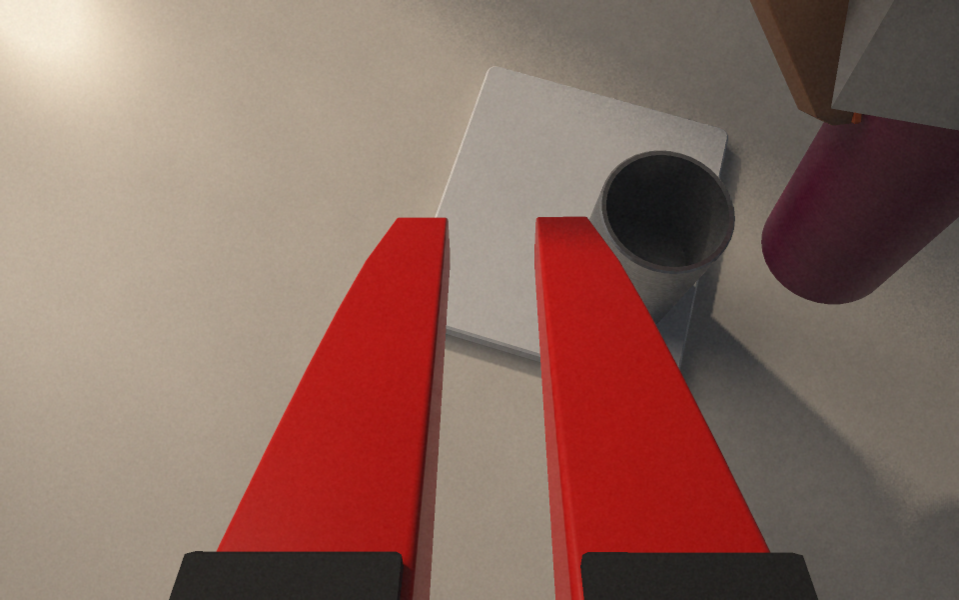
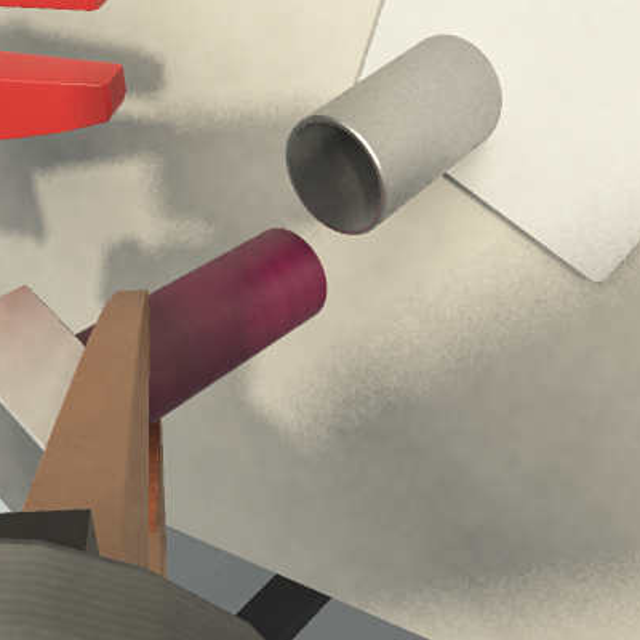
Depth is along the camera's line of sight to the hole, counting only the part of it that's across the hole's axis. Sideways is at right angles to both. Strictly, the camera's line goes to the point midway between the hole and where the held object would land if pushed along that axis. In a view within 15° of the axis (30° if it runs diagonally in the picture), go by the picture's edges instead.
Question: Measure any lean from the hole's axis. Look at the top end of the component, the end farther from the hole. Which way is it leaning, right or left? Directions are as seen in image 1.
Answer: Left

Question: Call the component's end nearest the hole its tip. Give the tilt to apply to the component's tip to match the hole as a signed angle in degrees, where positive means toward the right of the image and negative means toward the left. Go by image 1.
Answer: -7°

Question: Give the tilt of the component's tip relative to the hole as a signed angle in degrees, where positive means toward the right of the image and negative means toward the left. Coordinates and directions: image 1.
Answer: +7°

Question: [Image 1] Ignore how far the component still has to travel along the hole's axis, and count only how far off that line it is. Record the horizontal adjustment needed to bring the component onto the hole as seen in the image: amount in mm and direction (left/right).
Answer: 27.1 mm left
